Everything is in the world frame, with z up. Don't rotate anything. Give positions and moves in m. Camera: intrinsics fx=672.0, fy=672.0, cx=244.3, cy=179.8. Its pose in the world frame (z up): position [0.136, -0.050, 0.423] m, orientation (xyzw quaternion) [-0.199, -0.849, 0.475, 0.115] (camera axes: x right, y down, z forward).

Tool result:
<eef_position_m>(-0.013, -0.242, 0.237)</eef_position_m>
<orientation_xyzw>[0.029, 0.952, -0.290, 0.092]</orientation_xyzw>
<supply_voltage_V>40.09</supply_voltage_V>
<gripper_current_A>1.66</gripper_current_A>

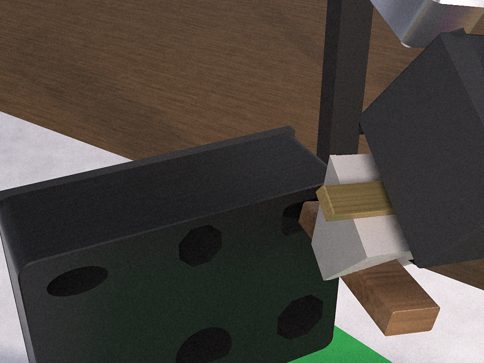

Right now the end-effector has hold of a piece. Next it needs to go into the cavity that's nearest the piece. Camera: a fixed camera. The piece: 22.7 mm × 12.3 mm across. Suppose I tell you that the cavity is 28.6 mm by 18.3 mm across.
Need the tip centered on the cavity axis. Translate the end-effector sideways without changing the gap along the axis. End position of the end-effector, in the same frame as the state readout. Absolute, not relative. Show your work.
Now at (-0.013, -0.242, 0.237)
Move by (-0.001, 0.000, -0.010)
x: -0.013 - 0.001 = -0.014
y: -0.242 + 0.000 = -0.242
z: 0.237 - 0.010 = 0.227
So: (-0.014, -0.242, 0.227)
